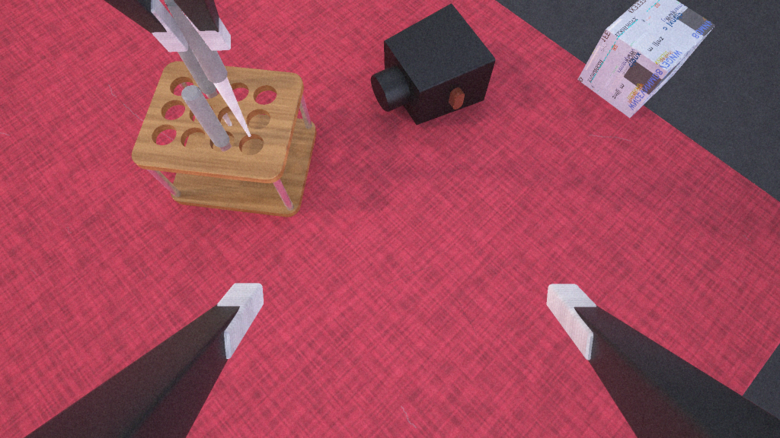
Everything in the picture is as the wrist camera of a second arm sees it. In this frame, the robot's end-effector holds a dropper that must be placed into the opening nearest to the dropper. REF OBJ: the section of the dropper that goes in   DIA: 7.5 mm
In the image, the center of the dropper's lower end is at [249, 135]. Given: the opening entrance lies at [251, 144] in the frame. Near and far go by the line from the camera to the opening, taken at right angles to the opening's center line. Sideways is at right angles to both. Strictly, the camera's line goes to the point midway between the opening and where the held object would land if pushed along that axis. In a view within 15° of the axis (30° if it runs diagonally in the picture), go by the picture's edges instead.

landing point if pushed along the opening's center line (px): [253, 142]
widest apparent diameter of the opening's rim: 25 px
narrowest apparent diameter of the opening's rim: 21 px
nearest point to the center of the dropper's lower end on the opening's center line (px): [247, 137]
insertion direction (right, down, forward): [0.01, 0.37, 0.93]

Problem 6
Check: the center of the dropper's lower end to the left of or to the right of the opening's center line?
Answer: right
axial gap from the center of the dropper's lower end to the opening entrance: 8.0 mm
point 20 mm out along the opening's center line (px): [241, 125]
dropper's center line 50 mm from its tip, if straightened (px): [219, 80]
